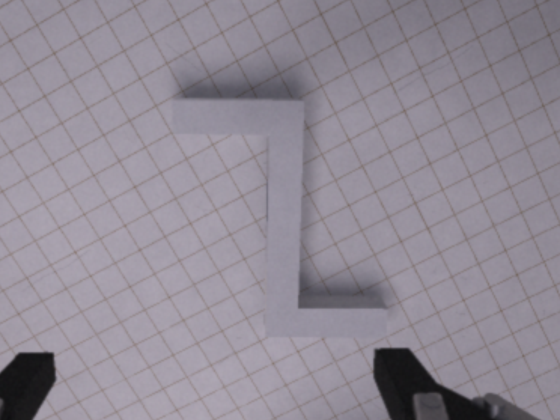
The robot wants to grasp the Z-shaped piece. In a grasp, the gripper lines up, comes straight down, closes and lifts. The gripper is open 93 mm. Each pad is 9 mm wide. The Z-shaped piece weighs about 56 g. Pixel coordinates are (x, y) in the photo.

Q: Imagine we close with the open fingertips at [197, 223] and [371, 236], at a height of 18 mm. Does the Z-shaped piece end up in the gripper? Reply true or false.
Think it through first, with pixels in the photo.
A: Way in: clear.
Between the pads: nothing. They close 3 mm short of it.
Answer: false
